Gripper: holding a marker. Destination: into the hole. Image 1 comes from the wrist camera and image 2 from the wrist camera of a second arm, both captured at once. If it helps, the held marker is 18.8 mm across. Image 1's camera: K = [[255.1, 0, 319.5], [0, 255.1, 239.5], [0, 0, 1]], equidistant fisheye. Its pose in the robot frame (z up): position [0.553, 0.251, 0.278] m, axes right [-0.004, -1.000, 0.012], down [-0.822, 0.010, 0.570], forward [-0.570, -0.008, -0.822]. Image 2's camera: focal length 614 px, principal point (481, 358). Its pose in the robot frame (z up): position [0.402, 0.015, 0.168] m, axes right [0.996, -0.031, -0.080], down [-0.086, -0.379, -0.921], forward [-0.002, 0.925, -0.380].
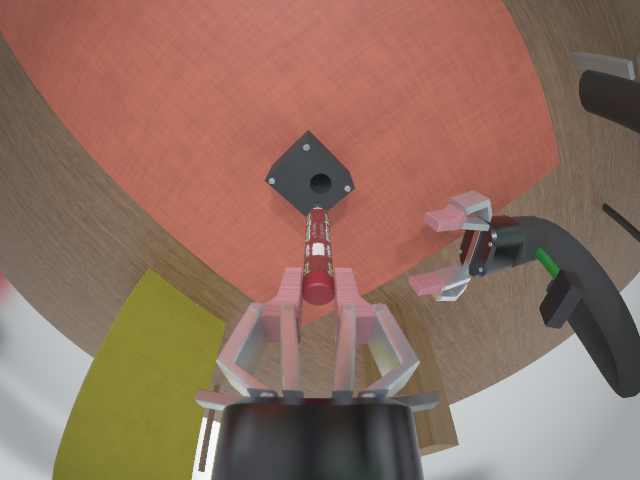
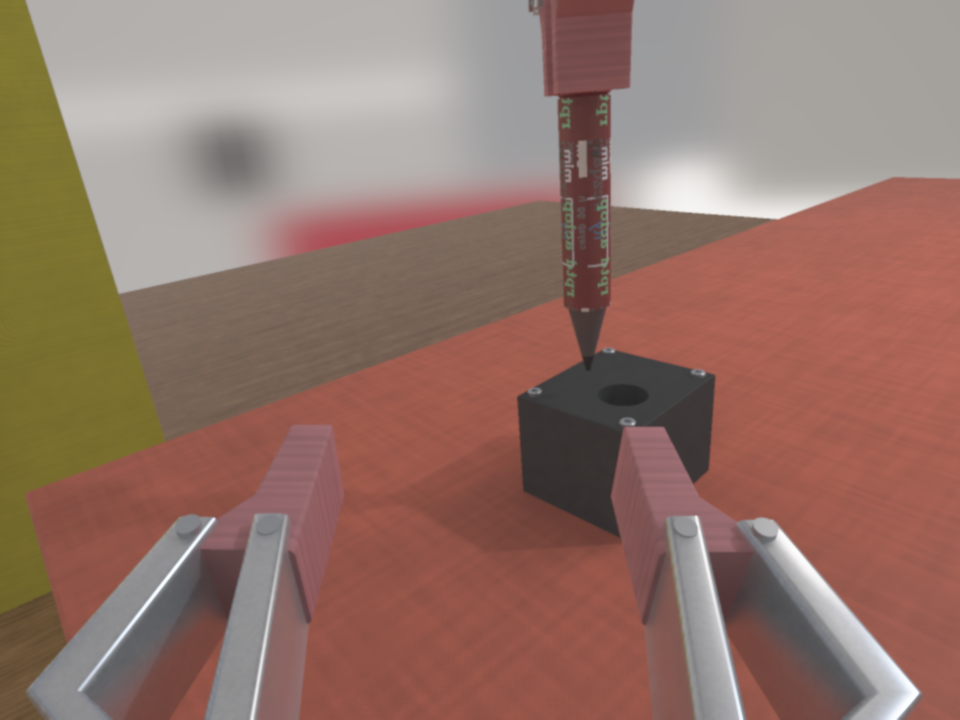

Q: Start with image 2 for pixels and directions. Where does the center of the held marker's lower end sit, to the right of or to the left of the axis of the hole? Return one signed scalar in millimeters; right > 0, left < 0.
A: -14.4
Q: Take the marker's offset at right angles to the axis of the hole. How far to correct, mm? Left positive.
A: -14.4 mm
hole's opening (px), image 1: (320, 183)
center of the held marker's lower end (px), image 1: (317, 202)
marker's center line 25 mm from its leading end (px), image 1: (317, 215)
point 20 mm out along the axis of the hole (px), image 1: (321, 192)
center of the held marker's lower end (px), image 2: (588, 370)
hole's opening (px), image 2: (623, 394)
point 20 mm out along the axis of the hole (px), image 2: (623, 351)
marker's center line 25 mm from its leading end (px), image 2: (587, 313)
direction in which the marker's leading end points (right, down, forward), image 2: [0.08, 0.92, 0.38]
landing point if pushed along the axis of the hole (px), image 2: (588, 394)
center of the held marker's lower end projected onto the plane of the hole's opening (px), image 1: (317, 197)
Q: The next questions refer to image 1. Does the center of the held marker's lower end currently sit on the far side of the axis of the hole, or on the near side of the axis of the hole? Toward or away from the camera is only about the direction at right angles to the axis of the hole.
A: far side
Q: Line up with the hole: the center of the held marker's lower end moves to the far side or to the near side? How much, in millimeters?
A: 14.0 mm to the near side
